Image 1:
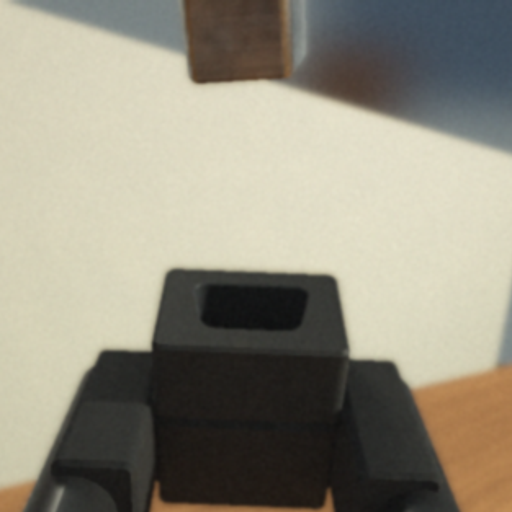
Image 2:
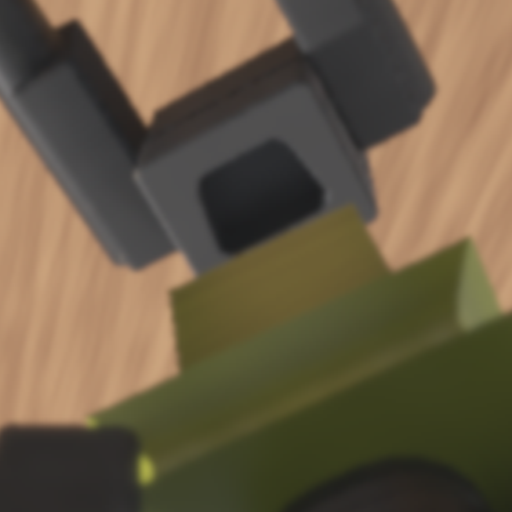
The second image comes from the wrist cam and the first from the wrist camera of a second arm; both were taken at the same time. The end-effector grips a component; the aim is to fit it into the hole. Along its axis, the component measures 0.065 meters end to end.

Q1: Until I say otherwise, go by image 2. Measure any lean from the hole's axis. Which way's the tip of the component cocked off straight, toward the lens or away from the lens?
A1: Away
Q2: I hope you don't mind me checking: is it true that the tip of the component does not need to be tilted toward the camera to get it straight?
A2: No
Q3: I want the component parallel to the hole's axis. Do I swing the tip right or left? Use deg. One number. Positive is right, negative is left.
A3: 5.8
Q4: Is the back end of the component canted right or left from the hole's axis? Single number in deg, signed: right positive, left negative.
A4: 5.8
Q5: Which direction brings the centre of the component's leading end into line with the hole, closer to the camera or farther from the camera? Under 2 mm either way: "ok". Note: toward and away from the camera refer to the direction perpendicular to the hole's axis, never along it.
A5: ok
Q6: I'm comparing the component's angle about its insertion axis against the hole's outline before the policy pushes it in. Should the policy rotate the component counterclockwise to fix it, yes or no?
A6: Yes.
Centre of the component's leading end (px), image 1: x=243, y=70
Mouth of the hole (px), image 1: x=251, y=305
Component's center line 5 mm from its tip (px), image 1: x=239, y=8
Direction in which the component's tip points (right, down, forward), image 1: [0.09, 0.79, 0.60]
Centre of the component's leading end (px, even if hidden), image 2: x=280, y=280
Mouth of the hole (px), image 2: x=258, y=195
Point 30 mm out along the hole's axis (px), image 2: x=253, y=303
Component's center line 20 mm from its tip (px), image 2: x=307, y=358
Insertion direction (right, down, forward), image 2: [-0.02, -0.45, 0.89]
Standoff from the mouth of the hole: 23.5 mm
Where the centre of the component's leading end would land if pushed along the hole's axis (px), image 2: x=280, y=199
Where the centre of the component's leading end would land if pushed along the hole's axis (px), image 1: x=235, y=298
